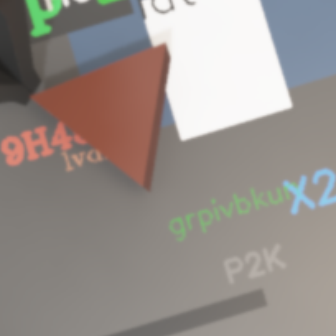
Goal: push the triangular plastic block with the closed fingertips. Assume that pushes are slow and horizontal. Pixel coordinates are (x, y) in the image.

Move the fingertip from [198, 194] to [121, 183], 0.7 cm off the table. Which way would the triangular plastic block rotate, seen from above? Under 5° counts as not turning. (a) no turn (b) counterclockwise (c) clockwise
c
